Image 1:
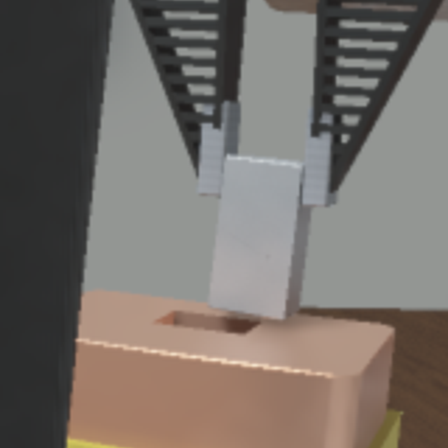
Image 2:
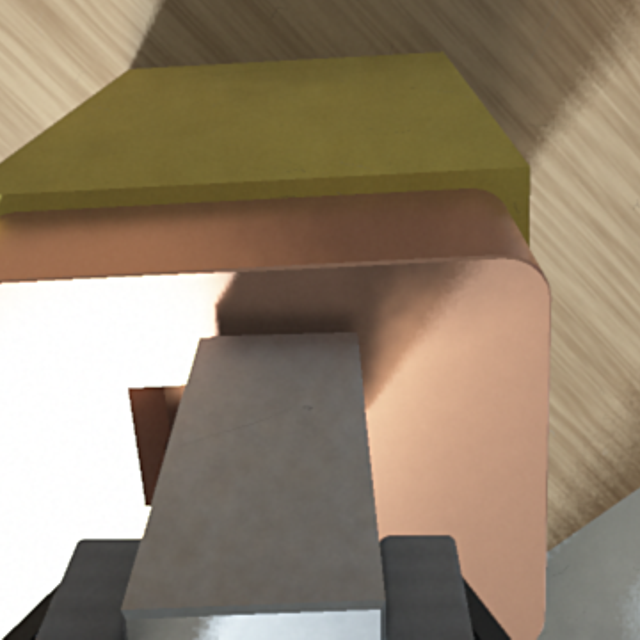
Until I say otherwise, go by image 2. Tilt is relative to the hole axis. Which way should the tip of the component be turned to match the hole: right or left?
Right
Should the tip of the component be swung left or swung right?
It should be swung right.
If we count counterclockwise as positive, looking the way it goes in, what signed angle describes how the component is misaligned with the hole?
-2°
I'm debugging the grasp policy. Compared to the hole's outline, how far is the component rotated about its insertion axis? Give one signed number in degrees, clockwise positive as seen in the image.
2°
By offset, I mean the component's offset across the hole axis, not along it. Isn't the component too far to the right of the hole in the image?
Yes
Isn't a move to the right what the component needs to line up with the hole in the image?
No
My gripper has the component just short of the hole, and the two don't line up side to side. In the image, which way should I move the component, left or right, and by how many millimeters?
Left, 6.8 mm
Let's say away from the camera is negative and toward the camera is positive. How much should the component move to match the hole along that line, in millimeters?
-13.1 mm
